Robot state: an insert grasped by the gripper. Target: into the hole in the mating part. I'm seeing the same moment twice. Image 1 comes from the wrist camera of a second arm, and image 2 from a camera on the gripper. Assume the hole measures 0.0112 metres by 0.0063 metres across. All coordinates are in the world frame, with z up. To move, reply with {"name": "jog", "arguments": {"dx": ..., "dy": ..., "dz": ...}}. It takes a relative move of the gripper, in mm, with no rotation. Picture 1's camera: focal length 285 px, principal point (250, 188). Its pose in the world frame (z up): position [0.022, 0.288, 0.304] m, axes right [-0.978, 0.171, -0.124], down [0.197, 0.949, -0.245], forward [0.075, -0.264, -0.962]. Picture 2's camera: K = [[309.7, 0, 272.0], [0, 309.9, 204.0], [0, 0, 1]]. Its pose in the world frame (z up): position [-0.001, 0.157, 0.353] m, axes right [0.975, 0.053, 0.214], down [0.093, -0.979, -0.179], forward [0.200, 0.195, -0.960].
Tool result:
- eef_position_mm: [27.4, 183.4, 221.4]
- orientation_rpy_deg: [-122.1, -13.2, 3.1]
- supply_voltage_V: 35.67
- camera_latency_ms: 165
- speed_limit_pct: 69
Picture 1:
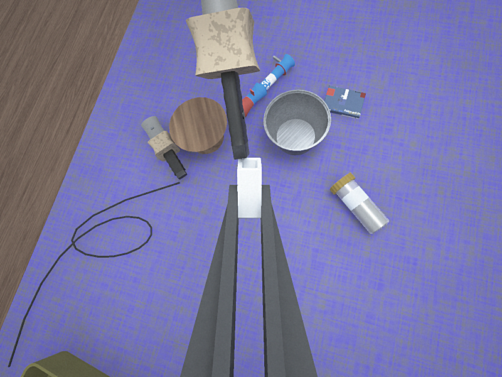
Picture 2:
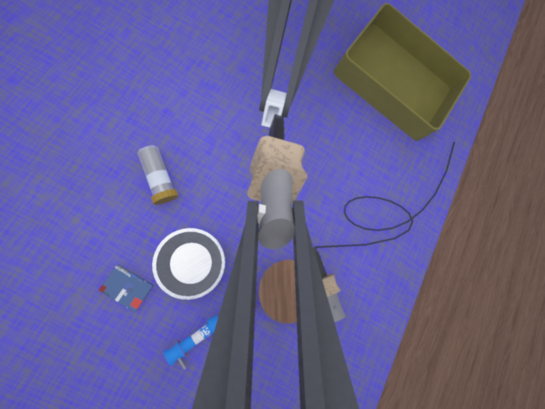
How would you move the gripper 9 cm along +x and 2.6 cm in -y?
{"name": "jog", "arguments": {"dx": 90.0, "dy": -26.0, "dz": 0.0}}
